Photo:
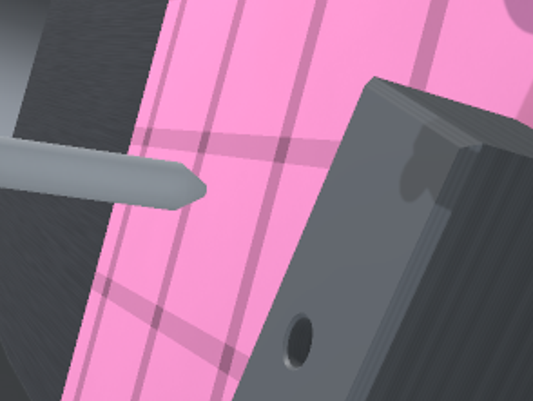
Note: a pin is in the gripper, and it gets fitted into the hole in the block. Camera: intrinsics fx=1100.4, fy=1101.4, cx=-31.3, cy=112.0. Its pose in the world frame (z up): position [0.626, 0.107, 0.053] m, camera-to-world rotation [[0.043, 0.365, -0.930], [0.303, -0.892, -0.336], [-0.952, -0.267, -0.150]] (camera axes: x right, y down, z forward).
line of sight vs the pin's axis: 65.2°
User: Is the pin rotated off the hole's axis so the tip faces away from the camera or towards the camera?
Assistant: away
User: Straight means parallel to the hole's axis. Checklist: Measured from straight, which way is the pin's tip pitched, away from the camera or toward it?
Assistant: The tip is pitched 3.3° away from the camera.
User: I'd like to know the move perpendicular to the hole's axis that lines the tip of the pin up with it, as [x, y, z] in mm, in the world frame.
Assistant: [-7.7, -21.5, 0.0]
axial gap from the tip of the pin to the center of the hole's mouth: 2.55 cm
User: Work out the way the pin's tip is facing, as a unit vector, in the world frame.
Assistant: [-0.10, 0.09, -0.99]
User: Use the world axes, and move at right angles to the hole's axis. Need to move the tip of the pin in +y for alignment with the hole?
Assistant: no
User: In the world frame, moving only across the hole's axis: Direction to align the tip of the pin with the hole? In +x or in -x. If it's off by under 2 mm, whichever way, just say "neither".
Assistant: -x
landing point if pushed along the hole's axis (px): (381, 240)
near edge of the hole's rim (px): (309, 346)
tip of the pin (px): (203, 190)
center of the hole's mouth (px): (297, 341)
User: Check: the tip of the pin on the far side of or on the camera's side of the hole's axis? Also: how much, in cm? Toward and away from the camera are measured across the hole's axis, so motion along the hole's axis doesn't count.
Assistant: 1.58 cm to the camera's side
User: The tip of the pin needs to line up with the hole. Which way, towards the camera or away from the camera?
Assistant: away
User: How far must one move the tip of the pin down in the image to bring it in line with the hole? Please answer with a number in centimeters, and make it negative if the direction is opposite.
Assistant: +1.65
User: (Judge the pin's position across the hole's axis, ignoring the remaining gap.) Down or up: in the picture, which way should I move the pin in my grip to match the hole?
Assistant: down
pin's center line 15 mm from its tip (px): (93, 174)
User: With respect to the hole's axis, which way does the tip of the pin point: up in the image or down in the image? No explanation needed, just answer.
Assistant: up
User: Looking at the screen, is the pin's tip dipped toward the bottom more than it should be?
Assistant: No
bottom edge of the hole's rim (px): (291, 366)
